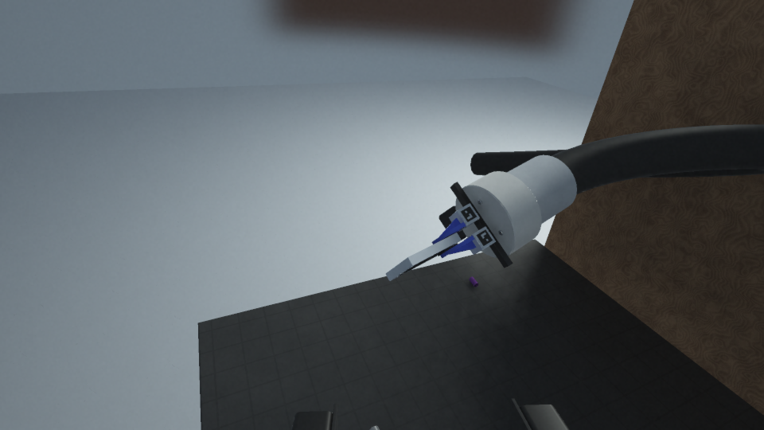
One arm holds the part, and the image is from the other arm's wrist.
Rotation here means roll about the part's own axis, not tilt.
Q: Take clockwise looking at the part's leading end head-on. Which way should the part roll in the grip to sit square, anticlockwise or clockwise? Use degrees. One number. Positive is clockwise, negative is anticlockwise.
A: 0
